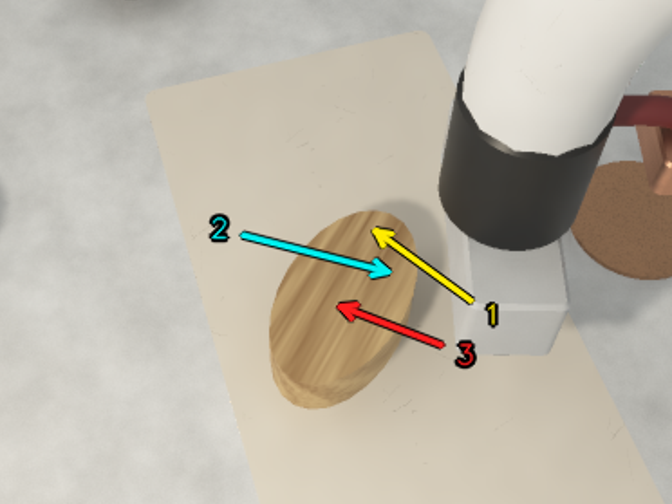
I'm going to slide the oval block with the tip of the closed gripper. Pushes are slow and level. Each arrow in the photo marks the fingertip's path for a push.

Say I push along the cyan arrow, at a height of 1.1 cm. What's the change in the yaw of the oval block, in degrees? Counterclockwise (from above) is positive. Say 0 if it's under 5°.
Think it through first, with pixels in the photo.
The push goes from (243, 235) to (387, 271).
In the photo, it goes mostly right.
The center of mass is at (343, 307). Projected to the push's height, it's at (343, 312).
The push's line passes above the center of mass.
Pushing right, above the center of mass, turns it clockwise.
Answer: -48
